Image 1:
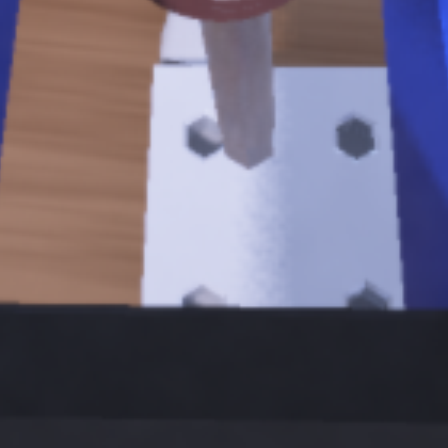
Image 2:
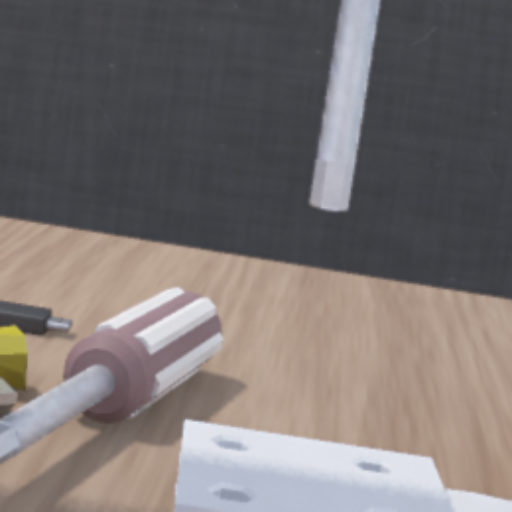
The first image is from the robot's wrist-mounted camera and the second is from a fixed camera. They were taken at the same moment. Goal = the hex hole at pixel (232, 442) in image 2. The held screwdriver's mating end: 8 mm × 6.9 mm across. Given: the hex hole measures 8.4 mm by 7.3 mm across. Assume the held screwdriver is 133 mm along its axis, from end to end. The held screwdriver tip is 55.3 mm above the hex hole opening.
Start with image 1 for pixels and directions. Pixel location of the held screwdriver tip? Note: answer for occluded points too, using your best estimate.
(249, 142)
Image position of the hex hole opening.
(201, 309)
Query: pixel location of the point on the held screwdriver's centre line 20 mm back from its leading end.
(243, 93)
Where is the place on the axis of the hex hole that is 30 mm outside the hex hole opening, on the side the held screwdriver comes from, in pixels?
(199, 276)
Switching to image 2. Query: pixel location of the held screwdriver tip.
(328, 208)
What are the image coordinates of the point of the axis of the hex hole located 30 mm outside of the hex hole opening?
(250, 308)
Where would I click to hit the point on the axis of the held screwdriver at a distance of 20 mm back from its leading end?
(342, 114)
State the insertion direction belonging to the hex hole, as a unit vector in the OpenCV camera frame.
[-0.13, 0.99, 0.05]
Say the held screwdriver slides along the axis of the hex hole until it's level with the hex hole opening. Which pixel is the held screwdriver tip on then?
(293, 463)
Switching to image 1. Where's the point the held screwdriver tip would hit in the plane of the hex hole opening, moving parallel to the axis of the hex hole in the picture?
(241, 231)
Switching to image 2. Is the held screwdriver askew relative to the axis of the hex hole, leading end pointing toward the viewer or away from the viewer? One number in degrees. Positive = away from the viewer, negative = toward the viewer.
-4
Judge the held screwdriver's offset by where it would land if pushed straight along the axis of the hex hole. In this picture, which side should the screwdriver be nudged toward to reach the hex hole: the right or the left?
It should be nudged toward the left.
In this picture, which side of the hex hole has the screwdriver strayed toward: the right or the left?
It has strayed toward the right.
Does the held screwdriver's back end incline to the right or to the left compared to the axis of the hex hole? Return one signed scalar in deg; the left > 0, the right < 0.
-1
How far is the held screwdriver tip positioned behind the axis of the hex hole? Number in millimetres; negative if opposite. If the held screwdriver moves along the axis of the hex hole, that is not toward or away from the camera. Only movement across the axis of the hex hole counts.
-6.4
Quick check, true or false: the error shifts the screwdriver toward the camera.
True
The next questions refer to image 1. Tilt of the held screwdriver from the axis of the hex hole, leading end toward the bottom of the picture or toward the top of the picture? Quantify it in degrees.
down, 1°
